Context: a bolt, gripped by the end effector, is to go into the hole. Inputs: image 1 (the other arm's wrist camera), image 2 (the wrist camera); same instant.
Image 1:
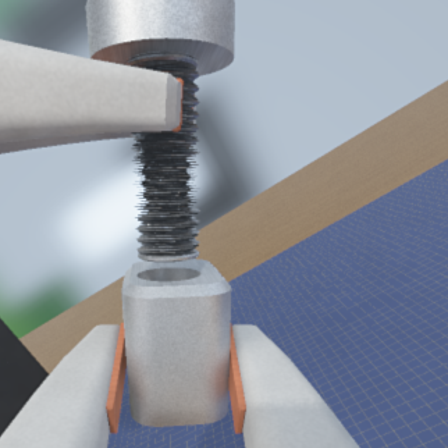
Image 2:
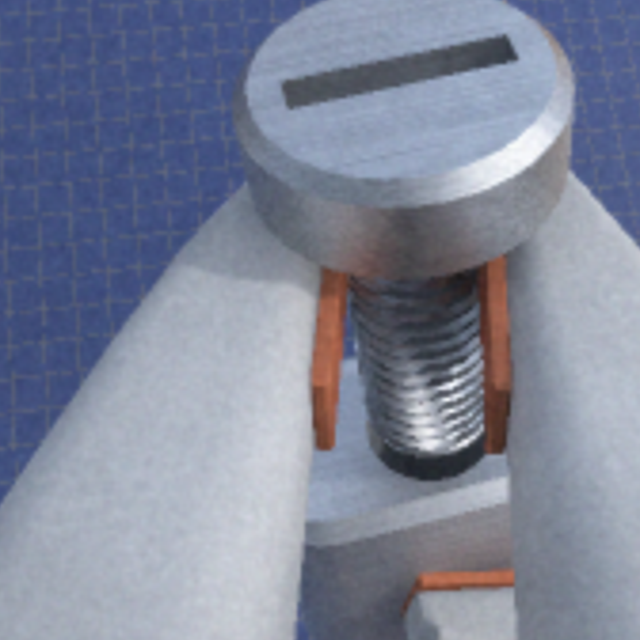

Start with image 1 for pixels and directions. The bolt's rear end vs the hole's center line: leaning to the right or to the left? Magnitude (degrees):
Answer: 0.0°
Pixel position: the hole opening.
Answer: (169, 274)
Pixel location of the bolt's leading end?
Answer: (168, 256)
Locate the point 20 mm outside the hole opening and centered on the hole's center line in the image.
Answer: (166, 190)
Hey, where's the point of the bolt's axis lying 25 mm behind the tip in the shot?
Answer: (165, 147)
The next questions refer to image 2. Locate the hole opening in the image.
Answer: (431, 423)
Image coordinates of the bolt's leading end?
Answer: (429, 403)
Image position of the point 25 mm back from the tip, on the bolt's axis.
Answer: (417, 270)
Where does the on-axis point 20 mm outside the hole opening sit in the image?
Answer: (422, 325)
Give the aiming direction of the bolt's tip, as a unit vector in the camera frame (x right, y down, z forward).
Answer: [0.08, 0.70, 0.71]
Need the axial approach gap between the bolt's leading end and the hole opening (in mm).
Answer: 4
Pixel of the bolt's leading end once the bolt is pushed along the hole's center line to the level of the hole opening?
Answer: (431, 422)
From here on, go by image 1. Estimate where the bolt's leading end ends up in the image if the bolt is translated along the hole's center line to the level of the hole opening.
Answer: (169, 274)
